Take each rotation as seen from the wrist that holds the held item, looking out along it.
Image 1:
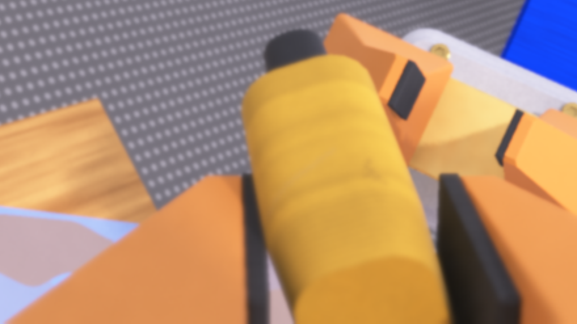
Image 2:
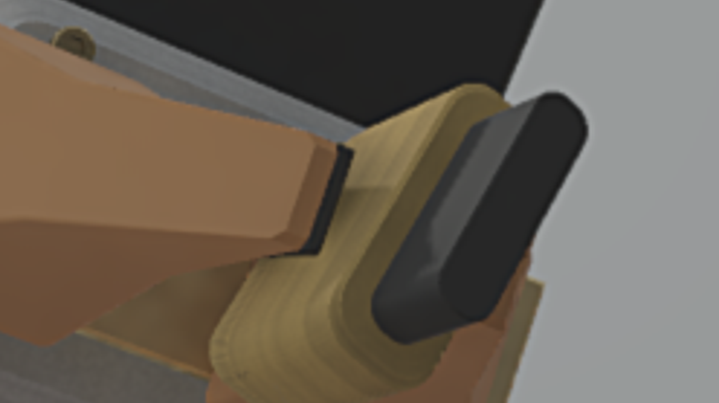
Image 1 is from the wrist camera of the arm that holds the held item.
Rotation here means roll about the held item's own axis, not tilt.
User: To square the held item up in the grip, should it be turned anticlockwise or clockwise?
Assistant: Clockwise
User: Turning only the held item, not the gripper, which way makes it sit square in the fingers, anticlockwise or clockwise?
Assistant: Clockwise
